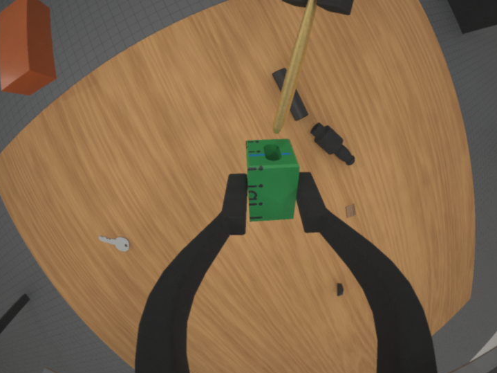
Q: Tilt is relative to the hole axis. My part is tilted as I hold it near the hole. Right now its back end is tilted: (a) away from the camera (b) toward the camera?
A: b
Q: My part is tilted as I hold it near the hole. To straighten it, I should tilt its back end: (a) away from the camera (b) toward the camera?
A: a
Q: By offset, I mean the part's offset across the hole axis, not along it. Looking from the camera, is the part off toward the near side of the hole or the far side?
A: Near side
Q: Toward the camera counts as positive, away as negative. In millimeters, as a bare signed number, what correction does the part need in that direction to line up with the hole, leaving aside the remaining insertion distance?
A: -2.1
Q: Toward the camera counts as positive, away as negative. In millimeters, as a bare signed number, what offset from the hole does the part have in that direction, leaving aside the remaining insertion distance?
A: 2.1
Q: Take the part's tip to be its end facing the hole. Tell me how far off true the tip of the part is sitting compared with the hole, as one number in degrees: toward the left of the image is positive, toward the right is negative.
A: 12°
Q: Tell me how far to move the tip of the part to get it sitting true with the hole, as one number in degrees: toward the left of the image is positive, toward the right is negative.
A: -12°
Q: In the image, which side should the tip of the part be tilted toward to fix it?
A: Right
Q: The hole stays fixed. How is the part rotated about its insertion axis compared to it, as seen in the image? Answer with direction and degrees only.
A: clockwise 24 degrees
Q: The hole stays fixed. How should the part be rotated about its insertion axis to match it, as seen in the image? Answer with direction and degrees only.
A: counterclockwise 24 degrees
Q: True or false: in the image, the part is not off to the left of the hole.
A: True
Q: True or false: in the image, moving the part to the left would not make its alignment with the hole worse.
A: True
